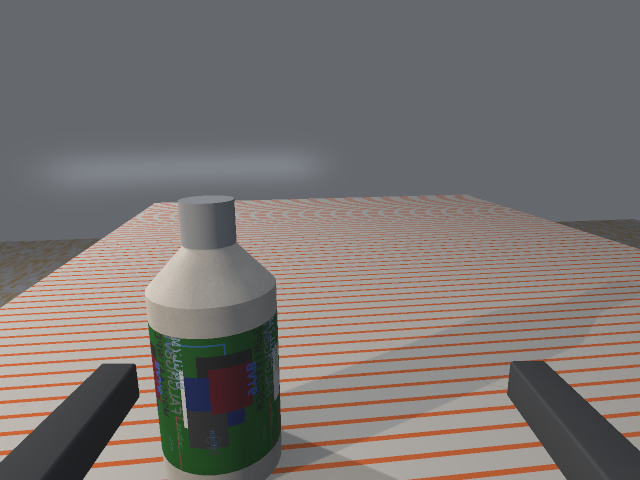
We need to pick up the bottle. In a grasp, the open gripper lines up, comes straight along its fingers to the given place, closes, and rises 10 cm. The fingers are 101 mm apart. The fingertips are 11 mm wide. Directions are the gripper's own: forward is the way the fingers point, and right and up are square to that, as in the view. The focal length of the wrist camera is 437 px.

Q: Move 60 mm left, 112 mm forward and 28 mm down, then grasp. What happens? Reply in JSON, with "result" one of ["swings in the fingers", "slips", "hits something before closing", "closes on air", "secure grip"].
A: {"result": "secure grip"}

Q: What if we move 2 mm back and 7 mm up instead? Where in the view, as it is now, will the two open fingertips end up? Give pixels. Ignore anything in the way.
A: (131, 363) and (514, 361)

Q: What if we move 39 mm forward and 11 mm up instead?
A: (179, 291) and (465, 289)

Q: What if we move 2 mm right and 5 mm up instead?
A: (142, 365) and (516, 363)

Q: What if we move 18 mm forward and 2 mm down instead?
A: (162, 355) and (483, 353)

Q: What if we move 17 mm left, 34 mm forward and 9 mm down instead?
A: (133, 350) and (418, 348)
